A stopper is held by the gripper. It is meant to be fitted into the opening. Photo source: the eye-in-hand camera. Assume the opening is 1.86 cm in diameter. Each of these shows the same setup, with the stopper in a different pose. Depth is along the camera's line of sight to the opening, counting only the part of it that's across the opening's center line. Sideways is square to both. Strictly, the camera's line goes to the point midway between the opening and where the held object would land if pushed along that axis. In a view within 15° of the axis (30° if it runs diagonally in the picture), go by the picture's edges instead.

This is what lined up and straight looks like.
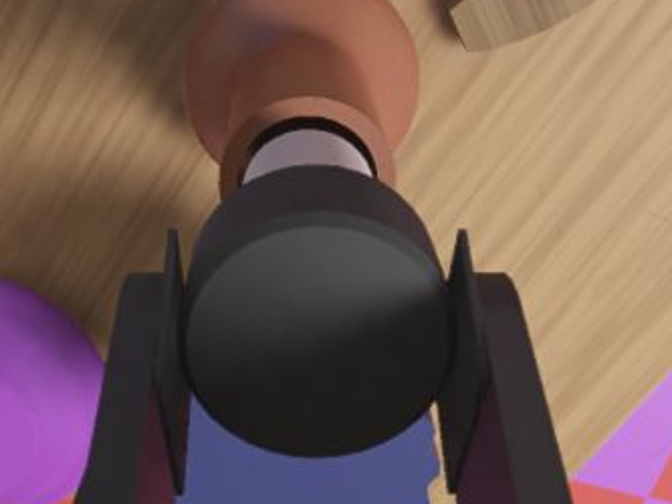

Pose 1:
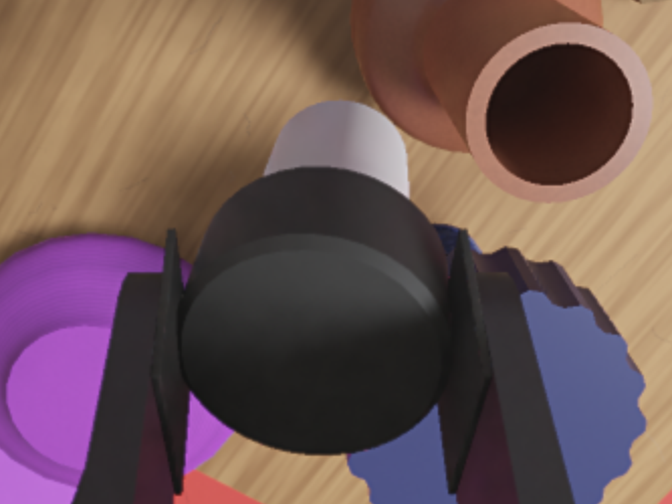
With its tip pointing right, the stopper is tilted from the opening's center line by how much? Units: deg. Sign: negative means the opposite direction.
+10
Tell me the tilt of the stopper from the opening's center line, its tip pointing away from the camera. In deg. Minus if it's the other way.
-4
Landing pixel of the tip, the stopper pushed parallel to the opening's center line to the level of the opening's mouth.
[338, 156]

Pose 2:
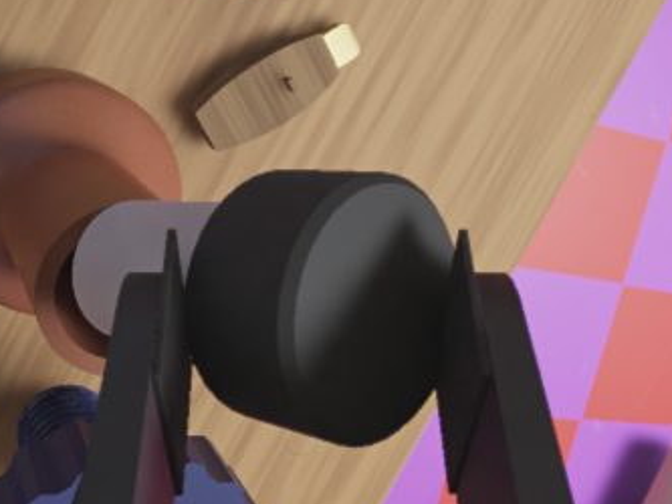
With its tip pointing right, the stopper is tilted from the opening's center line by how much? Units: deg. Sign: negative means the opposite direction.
-23
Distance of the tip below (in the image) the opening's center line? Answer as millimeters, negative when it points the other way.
-4.7
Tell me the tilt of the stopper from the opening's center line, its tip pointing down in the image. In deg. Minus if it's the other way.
+7
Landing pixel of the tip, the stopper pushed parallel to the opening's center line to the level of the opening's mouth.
[123, 257]

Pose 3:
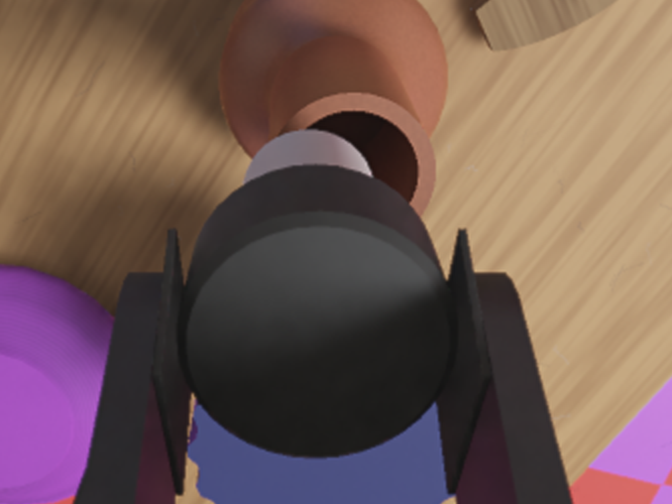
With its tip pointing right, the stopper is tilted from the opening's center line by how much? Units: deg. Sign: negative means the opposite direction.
0
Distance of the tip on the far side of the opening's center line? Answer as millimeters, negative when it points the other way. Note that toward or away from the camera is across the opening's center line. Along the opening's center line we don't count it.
-1.9
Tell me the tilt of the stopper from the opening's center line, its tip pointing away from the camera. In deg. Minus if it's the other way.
0
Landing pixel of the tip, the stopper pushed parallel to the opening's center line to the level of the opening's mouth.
[306, 168]

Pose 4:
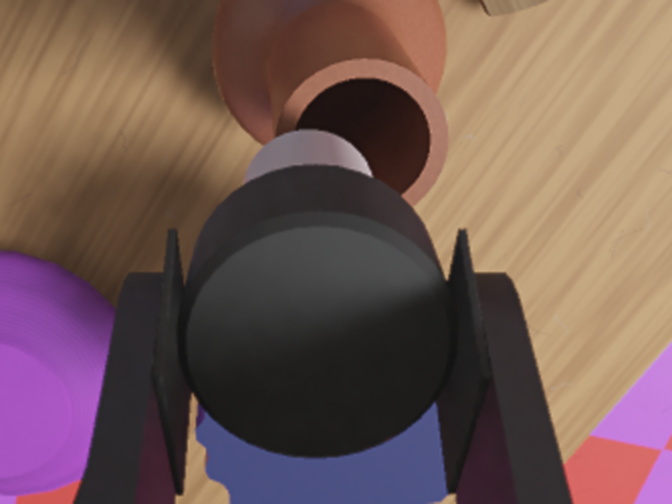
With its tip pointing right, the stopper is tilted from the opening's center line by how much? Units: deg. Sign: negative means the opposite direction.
+2
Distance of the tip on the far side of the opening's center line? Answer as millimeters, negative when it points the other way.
+1.9
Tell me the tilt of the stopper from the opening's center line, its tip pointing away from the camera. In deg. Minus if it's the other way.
+2
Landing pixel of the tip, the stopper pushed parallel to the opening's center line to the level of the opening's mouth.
[304, 173]

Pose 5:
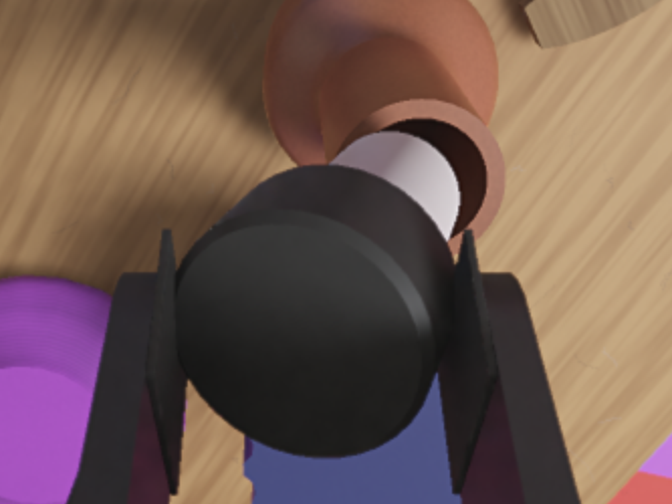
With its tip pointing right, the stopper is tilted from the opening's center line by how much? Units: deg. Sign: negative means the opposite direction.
+18
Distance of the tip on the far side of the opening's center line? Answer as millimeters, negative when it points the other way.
-2.1
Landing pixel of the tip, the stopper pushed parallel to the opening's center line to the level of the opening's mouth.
[387, 179]

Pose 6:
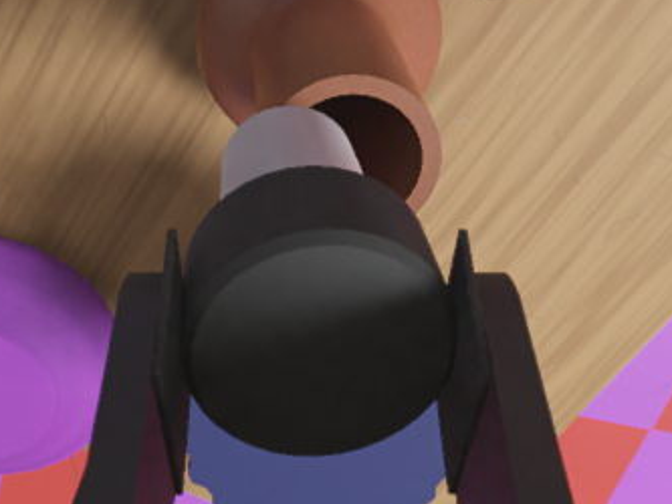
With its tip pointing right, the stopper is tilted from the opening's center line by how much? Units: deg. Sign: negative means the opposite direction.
-2
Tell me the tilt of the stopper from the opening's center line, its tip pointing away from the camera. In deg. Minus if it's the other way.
-1
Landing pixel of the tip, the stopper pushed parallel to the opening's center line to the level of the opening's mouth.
[287, 166]

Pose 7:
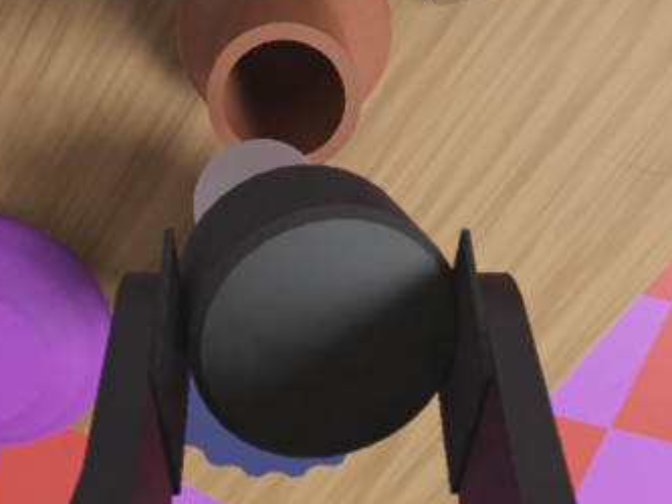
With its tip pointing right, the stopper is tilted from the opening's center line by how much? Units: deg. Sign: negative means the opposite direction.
-11
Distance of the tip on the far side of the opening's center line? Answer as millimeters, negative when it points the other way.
+6.7
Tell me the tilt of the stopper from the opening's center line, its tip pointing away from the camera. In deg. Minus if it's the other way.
+3
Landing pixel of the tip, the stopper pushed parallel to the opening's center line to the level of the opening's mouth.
[263, 142]
